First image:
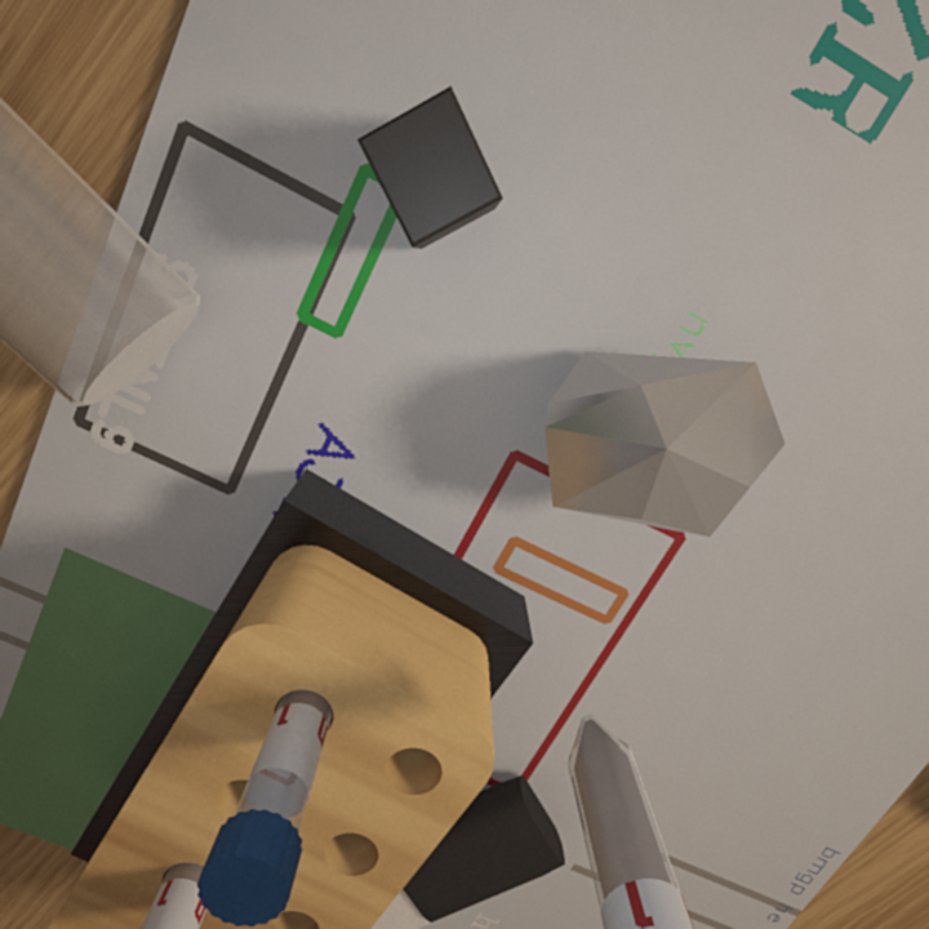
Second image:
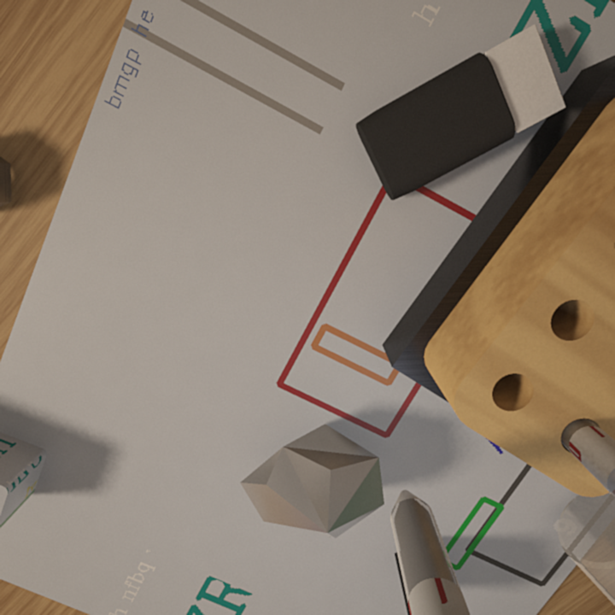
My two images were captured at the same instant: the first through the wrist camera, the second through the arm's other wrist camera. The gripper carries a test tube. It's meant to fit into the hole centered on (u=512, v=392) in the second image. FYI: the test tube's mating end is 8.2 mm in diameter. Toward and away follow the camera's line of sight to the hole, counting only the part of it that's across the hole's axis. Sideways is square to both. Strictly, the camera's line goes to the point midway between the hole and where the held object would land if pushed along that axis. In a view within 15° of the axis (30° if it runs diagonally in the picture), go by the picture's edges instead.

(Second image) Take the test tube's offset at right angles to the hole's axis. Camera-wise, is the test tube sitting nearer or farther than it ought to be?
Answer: farther

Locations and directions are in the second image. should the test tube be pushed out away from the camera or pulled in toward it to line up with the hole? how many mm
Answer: pulled in toward the camera, 2.5 mm
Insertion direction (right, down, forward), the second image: [0.01, -0.25, 0.97]
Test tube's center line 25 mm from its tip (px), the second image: (433, 592)
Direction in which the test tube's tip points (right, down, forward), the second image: [0.03, -0.19, 0.98]

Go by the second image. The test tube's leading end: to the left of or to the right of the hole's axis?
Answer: Left

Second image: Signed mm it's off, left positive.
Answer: 30.7 mm
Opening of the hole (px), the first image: (413, 771)

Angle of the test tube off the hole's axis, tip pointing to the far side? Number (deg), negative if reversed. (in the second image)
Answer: 3
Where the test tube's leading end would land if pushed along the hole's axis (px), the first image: (575, 673)
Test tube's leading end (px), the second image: (405, 494)
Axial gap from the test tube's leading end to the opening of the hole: 11.0 mm
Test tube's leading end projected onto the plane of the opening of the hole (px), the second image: (395, 463)
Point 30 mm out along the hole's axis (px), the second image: (594, 475)
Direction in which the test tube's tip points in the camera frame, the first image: [-0.03, -0.34, 0.94]
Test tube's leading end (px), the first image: (588, 720)
